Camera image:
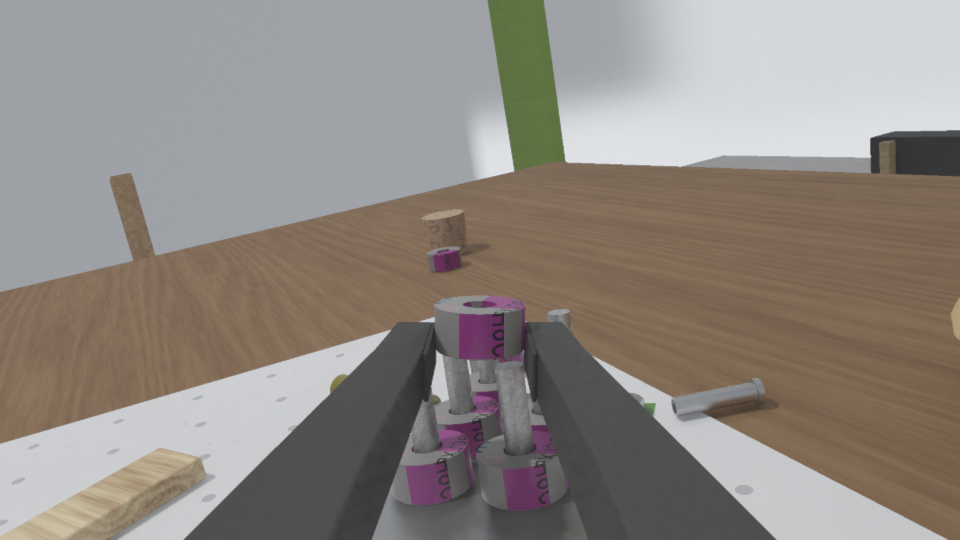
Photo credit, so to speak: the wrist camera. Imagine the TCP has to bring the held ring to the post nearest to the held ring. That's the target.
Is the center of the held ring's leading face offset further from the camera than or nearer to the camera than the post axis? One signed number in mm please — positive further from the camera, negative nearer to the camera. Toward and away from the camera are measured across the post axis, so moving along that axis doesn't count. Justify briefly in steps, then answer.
Leading end at (480, 348), post at (508, 365)
Gap along the axis ≈ 5.6 mm
Pushed straight on, it lands at (482, 369)
Its miss has a component of 0.1 px nearer to the camera
Scale that way ≈ 1.2 px/mm
Offset = 0.1 / 1.2 = 0.1 mm
Answer: -0.1
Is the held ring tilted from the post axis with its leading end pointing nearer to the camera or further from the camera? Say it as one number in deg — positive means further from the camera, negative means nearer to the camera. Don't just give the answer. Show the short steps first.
If it were straight, the held ring would be seen about 74° from end-on
It's seen about 75° from end-on
Its tail end leans 75 - 74 = 1° further from the camera, so its leading end points nearer to the camera
Answer: -1
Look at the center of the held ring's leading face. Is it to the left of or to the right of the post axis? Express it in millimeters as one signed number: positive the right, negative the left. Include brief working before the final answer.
Leading end at (480, 348), post at (508, 365)
Gap along the axis ≈ 5.6 mm
Pushed straight on, it lands at (482, 369)
Its miss has a component of 26.0 px to the left
Scale that way ≈ 3.98 px/mm
Offset = 26.0 / 3.98 = 6.5 mm
Answer: -6.5
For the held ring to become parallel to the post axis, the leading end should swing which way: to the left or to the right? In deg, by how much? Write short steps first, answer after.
Leading end at (480, 348)
10 mm back along its center line: (480, 309)
If it were straight, that would be at (474, 309)
The difference has a component of 5.5 px to the right
At about 4.04 px/mm, that's 5.5 / 4.04 = 1.4 mm
Its tail end leans asin(1.4 / 10) = 8° that way, so its leading end points to the left
Answer: 8° right
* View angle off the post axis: 73°
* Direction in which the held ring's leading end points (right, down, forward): [0.00, 0.99, 0.16]
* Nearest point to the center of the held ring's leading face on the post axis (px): (505, 344)
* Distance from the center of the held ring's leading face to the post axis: 6.5 mm
